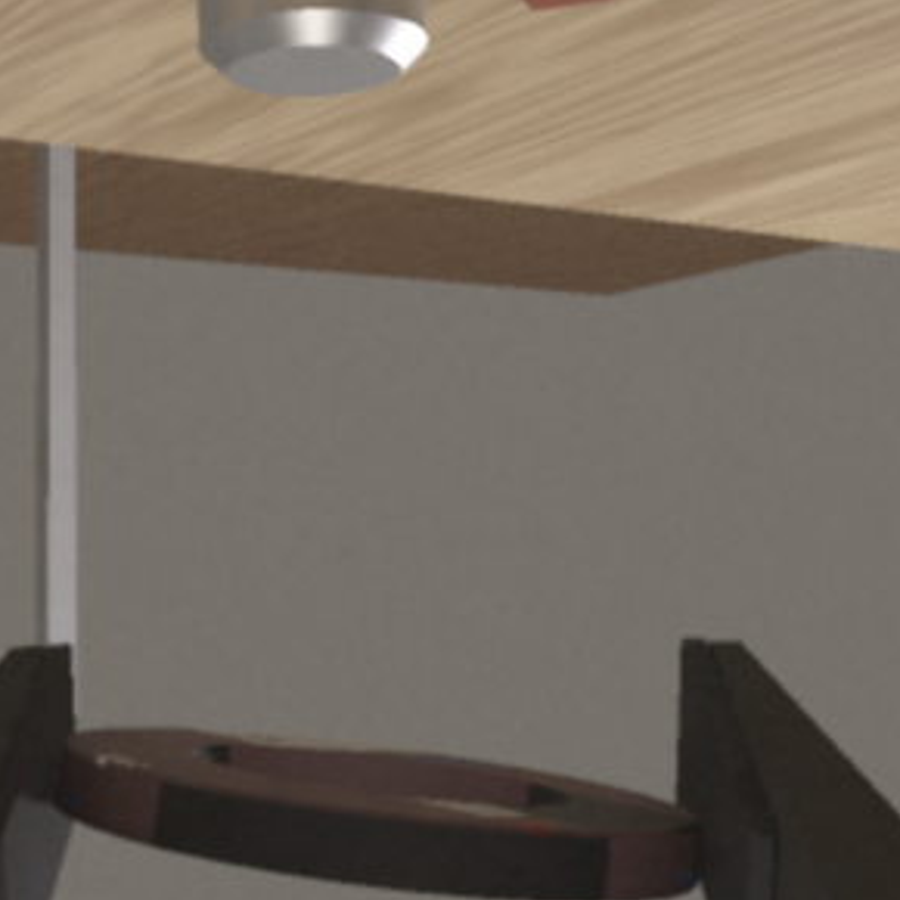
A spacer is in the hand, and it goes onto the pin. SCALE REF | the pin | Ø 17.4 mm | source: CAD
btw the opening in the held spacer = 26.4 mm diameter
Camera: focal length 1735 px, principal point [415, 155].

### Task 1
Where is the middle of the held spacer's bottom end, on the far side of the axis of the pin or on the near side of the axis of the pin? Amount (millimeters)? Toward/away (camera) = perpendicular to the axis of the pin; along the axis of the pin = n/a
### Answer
1.0 mm to the far side

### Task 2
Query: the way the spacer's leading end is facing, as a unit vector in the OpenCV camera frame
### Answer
[0.12, -0.96, 0.24]

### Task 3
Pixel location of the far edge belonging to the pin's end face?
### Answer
[315, 96]

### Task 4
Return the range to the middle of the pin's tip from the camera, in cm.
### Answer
13.2 cm

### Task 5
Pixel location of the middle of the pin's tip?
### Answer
[314, 71]

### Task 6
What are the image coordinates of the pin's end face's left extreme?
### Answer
[225, 75]

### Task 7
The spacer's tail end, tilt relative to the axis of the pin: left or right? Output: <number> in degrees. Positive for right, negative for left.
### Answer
-10

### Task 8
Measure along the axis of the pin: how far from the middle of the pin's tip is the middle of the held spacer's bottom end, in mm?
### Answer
50.7 mm

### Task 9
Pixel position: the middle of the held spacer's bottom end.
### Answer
[381, 773]

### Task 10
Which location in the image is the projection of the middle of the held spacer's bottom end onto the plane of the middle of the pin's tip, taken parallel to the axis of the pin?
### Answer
[351, 74]

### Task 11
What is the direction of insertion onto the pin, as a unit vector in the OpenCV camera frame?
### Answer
[-0.05, -0.97, 0.24]
